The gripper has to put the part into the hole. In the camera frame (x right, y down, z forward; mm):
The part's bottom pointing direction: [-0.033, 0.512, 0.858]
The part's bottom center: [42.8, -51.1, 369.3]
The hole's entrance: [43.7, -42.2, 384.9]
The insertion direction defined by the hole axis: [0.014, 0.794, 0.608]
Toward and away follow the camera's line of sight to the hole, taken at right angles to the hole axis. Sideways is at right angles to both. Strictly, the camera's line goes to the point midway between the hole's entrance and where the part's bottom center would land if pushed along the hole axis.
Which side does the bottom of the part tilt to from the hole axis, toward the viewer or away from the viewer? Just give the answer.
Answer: Away

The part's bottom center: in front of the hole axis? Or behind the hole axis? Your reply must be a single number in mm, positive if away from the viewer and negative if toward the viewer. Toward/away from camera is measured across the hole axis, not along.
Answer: -7.0

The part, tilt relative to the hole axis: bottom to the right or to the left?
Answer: Left
